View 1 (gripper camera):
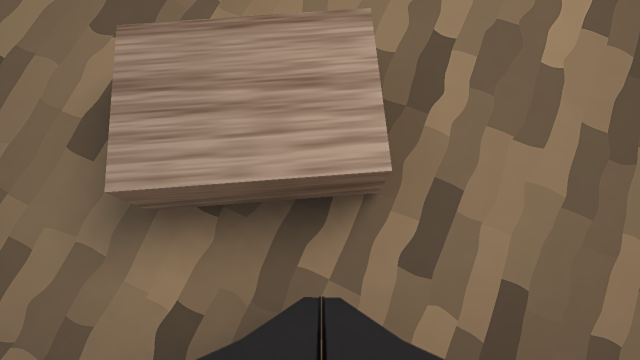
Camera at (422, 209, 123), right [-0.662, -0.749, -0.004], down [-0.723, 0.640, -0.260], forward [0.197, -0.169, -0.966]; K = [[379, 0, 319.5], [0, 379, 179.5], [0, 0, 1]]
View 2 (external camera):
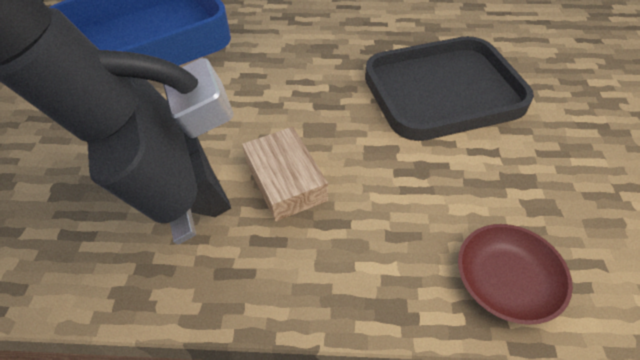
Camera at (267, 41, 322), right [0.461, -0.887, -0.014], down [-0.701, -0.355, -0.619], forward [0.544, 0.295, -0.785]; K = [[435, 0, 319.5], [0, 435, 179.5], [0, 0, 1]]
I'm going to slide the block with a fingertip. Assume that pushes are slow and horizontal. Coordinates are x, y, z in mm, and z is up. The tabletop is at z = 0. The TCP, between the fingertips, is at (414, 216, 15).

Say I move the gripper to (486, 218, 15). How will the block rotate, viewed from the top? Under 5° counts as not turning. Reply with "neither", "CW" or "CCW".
CW

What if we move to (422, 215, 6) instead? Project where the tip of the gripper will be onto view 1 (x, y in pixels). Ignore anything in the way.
(305, 296)
